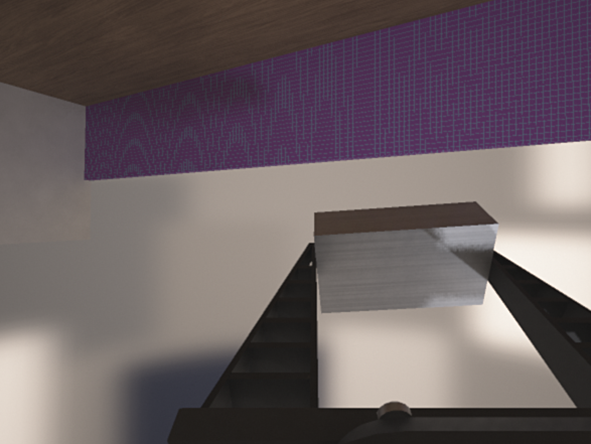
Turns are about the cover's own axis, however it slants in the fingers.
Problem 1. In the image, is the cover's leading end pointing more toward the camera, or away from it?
Away

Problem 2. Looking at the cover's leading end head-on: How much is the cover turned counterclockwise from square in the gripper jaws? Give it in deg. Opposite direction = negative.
-5
